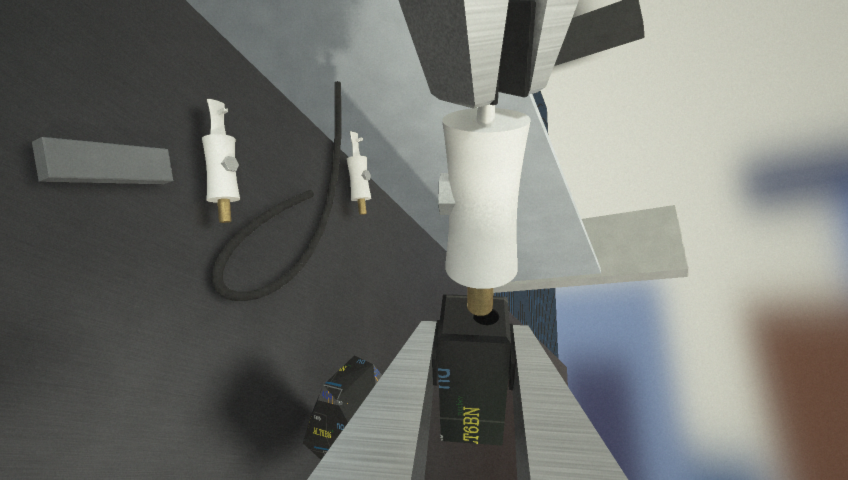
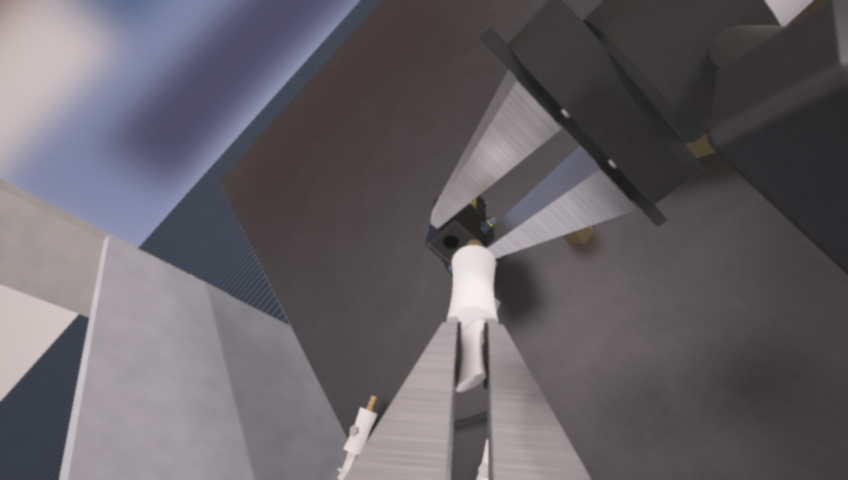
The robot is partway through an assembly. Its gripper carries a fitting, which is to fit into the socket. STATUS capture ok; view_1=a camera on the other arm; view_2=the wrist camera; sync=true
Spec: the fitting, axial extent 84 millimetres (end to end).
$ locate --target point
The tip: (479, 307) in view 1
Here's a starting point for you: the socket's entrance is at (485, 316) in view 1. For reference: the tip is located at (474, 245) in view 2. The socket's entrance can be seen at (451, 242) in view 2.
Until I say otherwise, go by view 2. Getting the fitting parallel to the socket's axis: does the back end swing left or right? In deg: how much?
0°
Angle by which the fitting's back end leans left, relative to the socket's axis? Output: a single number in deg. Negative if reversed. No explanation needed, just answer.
0
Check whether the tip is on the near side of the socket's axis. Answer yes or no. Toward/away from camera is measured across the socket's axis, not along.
Yes
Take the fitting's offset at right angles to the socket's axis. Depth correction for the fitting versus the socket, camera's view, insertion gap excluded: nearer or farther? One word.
farther
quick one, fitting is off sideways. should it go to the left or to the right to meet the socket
to the left
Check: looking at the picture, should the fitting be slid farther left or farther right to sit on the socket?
Farther left
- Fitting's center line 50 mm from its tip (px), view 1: (484, 149)
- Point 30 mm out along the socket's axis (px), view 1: (488, 244)
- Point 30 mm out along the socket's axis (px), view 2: (447, 275)
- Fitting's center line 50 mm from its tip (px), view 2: (472, 313)
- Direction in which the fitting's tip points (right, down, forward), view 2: [0.10, -0.52, 0.85]
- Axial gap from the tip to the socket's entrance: 17 mm
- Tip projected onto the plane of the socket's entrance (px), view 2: (474, 228)
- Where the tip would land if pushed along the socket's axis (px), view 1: (478, 348)
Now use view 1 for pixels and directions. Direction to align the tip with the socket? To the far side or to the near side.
Far side
